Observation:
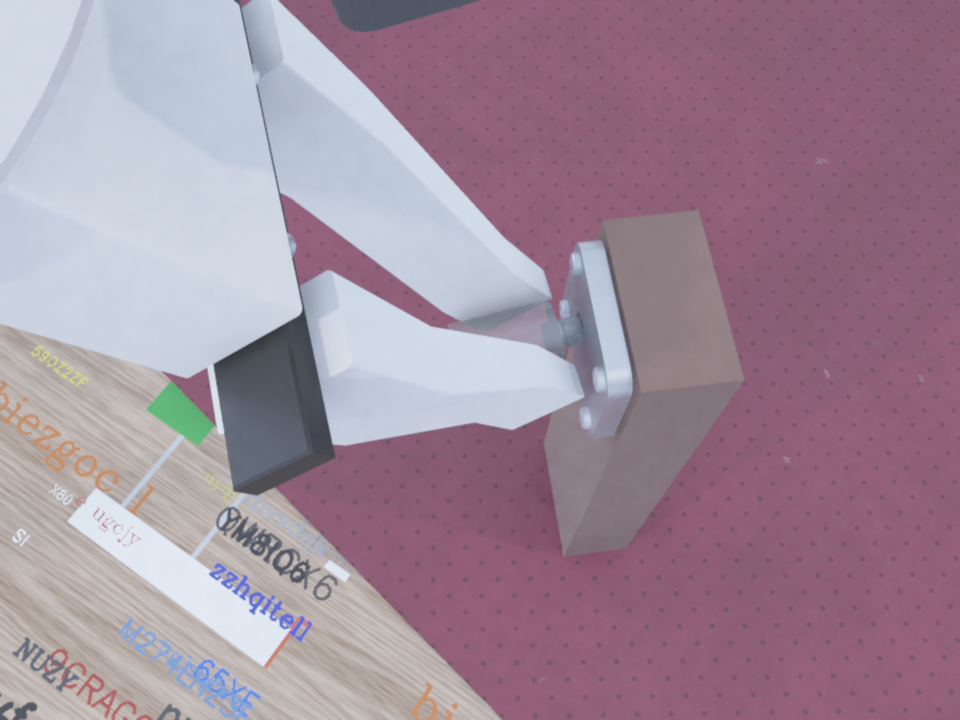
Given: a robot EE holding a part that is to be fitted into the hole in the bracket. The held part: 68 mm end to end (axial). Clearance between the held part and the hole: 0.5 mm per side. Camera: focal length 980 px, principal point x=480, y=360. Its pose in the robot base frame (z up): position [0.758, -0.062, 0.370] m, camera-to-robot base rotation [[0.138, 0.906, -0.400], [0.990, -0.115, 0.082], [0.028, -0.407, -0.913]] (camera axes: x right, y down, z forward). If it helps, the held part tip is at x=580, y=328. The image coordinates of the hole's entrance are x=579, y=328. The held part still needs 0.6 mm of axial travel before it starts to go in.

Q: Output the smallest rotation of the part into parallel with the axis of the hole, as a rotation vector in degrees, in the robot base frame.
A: [-5, 0, -7]

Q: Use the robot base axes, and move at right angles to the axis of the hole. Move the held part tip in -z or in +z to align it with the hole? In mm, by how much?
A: -z, 3.8 mm

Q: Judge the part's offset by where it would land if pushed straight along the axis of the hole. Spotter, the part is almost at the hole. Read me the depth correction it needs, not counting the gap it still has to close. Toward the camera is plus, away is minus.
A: -4.3 mm

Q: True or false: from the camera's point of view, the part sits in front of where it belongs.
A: True

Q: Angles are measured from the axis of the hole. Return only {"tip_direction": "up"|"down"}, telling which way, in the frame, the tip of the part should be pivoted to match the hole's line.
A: {"tip_direction": "down"}

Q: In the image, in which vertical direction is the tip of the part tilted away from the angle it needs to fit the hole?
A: Up

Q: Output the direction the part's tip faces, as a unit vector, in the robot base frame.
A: [-0.12, 0.99, 0.09]

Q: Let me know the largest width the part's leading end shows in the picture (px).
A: 23 px

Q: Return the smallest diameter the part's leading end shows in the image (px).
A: 4 px

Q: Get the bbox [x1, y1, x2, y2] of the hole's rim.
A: [576, 311, 583, 345]

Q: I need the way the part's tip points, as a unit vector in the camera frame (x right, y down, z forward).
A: [0.97, -0.25, 0.05]

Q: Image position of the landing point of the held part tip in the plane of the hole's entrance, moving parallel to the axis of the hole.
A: x=583, y=328

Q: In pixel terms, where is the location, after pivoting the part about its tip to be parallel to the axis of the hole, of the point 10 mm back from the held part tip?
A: x=541, y=333

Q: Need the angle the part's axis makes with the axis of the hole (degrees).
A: 8°

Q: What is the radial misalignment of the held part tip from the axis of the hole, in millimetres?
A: 4.3 mm
